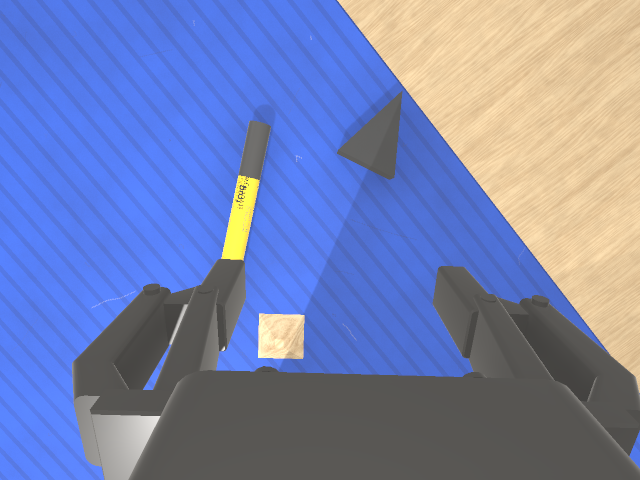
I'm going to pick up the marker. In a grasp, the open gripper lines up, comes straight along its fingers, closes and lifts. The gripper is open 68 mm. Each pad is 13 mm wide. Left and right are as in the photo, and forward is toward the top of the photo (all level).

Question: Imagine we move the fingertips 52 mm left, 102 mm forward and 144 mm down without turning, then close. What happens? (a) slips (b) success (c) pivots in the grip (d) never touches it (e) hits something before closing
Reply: d

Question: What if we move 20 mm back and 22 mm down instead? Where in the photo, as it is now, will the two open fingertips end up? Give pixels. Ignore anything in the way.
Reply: (256, 316) and (417, 321)

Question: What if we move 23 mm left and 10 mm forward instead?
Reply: (179, 252) and (370, 258)

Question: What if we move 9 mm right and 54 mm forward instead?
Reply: (268, 125) and (463, 133)

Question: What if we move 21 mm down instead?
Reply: (254, 270) and (418, 276)

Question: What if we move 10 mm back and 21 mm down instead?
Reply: (255, 294) and (418, 299)

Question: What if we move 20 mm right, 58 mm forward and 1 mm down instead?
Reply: (300, 115) and (493, 122)
